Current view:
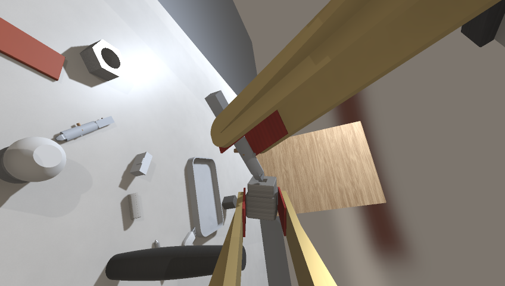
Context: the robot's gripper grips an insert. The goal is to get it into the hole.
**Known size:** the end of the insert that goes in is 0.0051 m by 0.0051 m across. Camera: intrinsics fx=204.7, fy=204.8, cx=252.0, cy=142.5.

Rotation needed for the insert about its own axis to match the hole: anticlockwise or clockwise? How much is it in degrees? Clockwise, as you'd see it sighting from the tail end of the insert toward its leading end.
Hard to tell from this view: somewhere between 15° clockwise and 47° anticlockwise. A closer look or another angle would help.
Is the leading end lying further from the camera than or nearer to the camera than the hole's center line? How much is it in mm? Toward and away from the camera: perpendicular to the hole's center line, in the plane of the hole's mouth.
3.2 mm nearer
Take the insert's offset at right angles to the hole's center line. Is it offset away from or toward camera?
Toward
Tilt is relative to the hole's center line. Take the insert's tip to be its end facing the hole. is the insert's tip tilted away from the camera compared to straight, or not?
yes
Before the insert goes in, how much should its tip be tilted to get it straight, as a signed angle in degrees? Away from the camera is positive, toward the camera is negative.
-20°
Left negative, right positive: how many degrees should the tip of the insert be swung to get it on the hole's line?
-23°
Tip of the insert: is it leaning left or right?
Right.
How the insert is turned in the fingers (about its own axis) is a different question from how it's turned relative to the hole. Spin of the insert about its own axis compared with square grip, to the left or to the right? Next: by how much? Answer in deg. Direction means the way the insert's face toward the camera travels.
Unclear from this view: probably between 39° left and 22° right. I'd look again from closer, or from another side.
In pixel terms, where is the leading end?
(261, 179)
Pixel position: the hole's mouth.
(262, 180)
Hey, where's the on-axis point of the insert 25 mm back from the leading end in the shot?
(245, 152)
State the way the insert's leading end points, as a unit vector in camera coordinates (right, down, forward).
[0.42, 0.78, 0.46]
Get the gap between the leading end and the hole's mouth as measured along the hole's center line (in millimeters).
1.5
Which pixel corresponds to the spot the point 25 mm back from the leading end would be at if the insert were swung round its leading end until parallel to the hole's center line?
(261, 144)
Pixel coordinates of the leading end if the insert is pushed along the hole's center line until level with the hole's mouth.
(261, 182)
